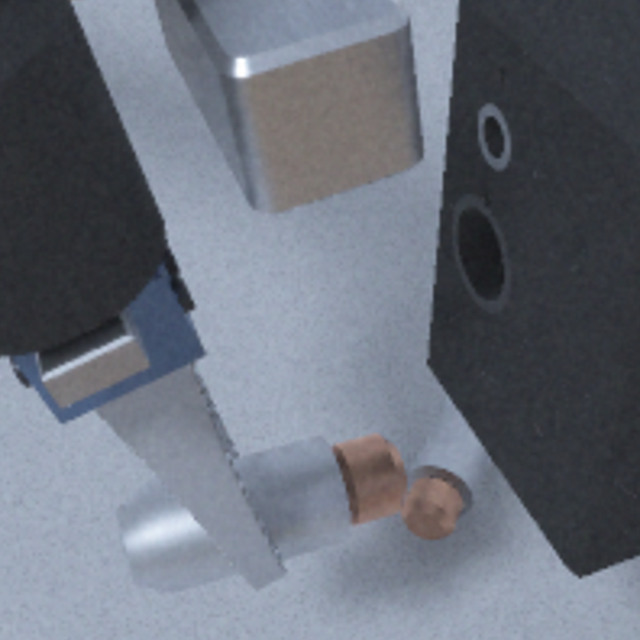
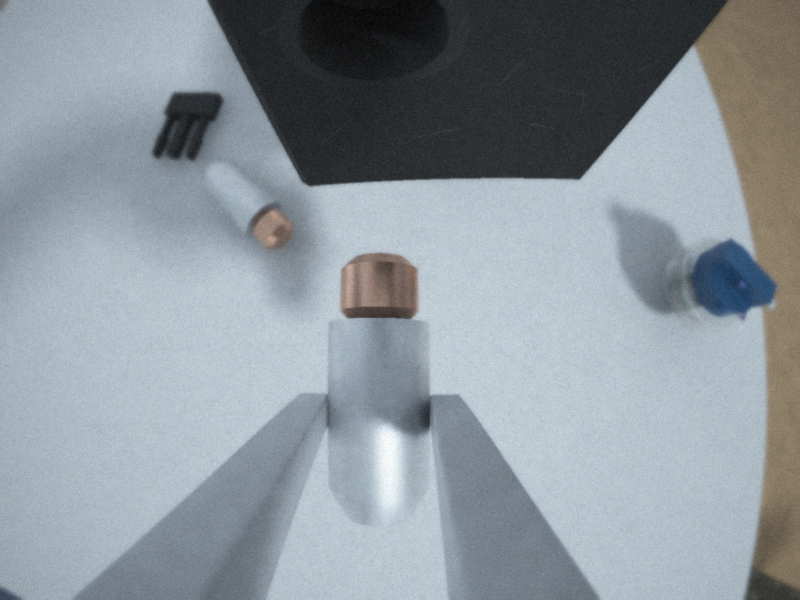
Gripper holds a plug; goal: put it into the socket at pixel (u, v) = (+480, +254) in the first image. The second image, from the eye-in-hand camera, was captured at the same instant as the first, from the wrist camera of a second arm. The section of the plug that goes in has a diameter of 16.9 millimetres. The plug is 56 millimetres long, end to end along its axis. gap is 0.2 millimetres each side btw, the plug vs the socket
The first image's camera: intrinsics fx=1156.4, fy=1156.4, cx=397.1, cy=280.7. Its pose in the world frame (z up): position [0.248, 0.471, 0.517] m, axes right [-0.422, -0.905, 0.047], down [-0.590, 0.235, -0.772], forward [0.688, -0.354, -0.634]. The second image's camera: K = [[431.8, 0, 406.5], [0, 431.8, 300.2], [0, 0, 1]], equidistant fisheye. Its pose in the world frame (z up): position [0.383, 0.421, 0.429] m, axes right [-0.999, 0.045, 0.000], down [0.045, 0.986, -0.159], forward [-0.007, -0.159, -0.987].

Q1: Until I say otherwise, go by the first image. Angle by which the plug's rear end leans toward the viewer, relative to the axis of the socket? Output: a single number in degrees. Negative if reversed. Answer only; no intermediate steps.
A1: -1.8
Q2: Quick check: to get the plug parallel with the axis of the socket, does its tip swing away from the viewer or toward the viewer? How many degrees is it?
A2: 1.8 degrees away
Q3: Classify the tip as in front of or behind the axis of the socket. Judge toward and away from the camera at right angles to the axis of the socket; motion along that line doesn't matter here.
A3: Behind
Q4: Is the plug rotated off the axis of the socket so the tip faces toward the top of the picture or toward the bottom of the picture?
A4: Down
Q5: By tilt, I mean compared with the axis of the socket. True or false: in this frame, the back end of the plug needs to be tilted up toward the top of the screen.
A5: False
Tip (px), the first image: (396, 470)
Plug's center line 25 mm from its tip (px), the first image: (279, 503)
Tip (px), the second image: (379, 259)
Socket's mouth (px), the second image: (373, 34)
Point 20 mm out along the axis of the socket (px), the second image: (375, 191)
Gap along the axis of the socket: 12 mm
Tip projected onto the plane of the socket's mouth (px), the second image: (378, 207)
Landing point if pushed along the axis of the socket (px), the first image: (449, 453)
